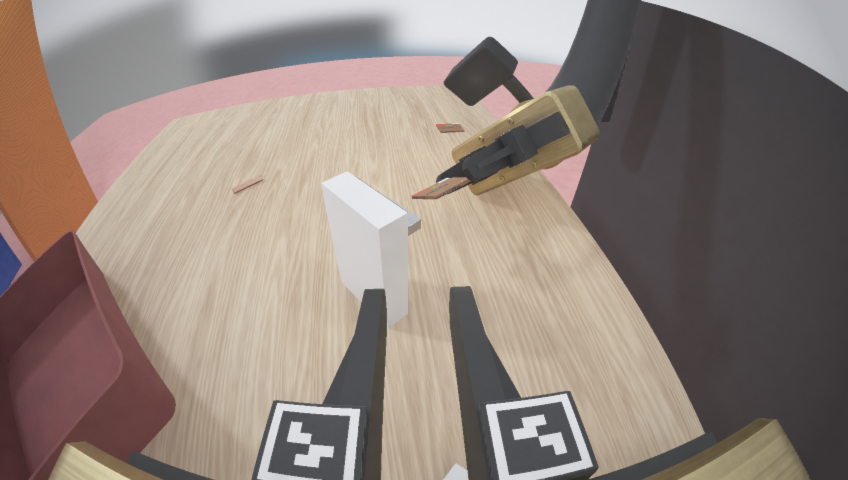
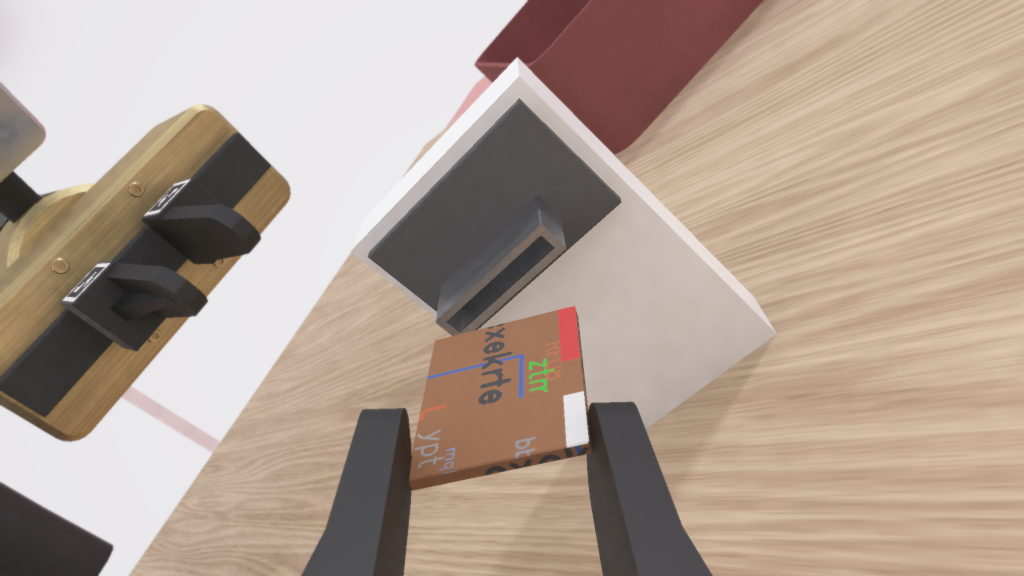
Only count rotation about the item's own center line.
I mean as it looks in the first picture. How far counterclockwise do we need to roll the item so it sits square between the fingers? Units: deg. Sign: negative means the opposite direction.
17
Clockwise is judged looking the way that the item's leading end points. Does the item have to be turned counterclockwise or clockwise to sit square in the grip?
clockwise
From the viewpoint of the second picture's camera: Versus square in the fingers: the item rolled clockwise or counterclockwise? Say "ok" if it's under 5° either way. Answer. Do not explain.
counterclockwise
